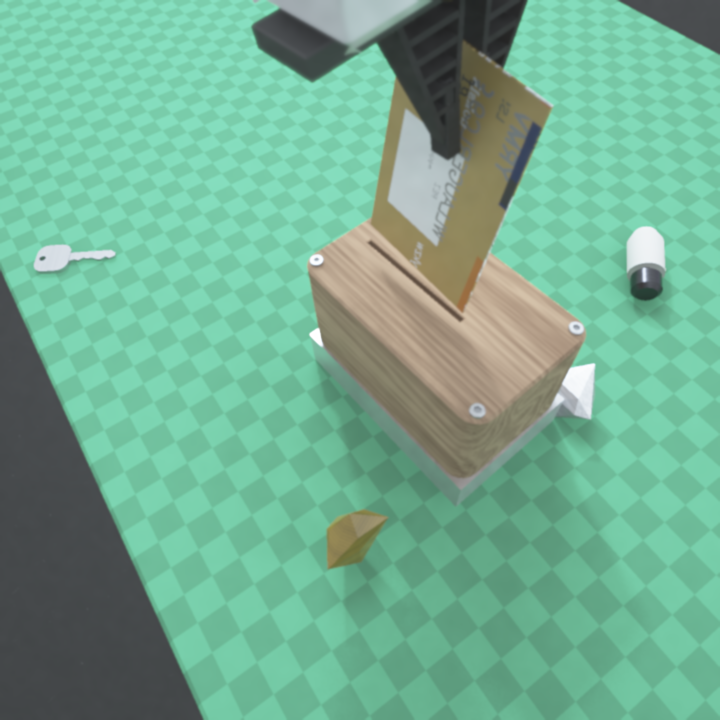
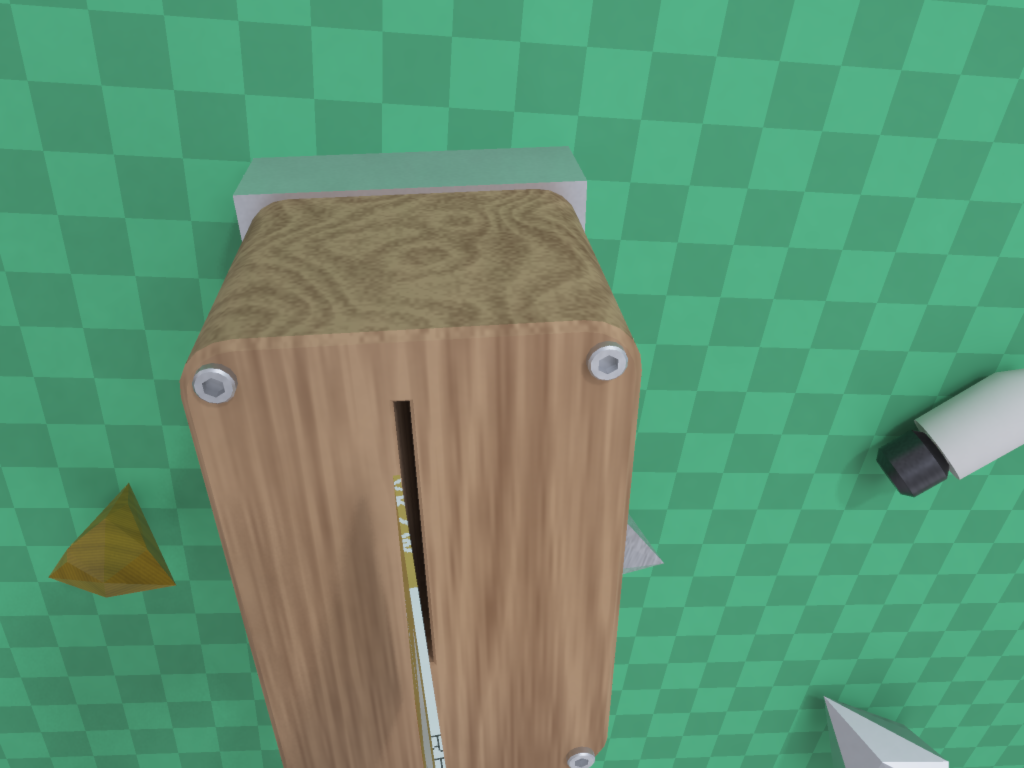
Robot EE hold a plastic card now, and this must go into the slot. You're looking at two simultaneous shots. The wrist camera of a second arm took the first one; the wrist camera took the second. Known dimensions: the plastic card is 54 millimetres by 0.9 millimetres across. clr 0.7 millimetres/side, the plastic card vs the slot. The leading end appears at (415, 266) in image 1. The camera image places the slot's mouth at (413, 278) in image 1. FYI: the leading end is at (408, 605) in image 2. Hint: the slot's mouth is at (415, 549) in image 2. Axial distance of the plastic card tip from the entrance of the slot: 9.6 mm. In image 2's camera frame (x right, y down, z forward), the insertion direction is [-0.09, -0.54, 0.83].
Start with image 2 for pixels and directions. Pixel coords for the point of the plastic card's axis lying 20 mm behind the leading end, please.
(426, 731)
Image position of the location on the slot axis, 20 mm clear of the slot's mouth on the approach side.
(415, 653)
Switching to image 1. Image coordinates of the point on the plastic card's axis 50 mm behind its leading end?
(444, 161)
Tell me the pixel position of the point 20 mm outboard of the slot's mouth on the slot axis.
(415, 243)
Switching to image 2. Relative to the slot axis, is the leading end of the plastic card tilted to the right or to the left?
left
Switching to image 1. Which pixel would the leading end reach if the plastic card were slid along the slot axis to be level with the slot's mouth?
(414, 282)
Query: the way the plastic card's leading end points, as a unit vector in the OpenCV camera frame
[-0.11, 0.53, 0.84]
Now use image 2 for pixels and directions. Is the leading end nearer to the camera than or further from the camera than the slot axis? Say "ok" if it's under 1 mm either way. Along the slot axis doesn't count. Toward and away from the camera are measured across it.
further
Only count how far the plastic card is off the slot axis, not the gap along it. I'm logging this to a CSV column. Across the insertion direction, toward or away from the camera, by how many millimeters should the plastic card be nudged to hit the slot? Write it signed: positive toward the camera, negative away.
2.0
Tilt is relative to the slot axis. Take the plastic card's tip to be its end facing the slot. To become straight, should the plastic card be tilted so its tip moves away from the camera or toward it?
It should be tilted so its tip moves away from the camera.
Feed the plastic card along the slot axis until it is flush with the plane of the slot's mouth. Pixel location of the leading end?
(409, 558)
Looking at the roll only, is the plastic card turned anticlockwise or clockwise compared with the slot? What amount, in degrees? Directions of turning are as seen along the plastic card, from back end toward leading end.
clockwise, 1°
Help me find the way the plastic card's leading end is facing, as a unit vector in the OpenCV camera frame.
[-0.21, -0.61, 0.76]
